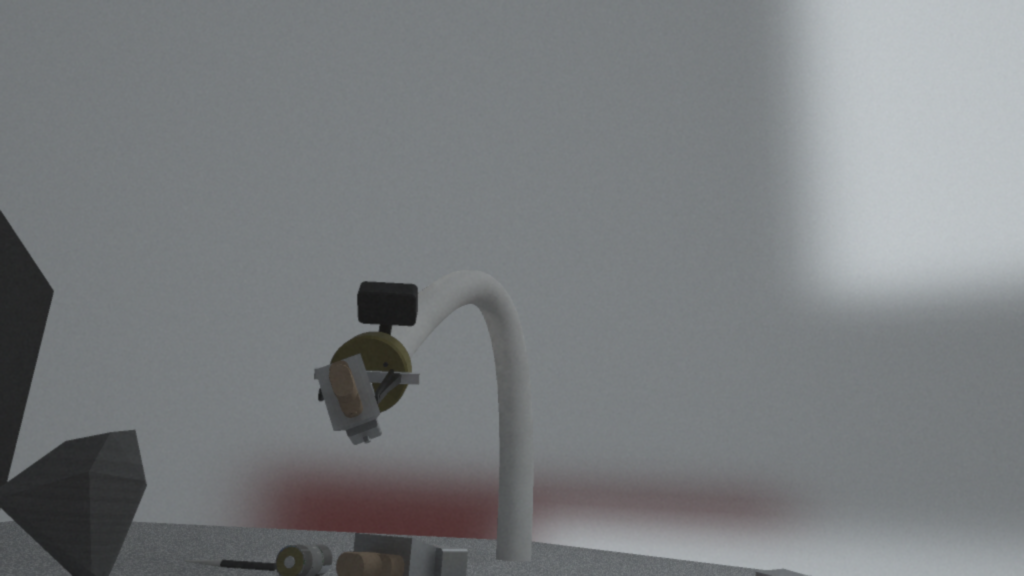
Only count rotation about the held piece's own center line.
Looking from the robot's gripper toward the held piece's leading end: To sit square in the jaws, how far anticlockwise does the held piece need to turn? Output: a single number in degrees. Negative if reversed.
24
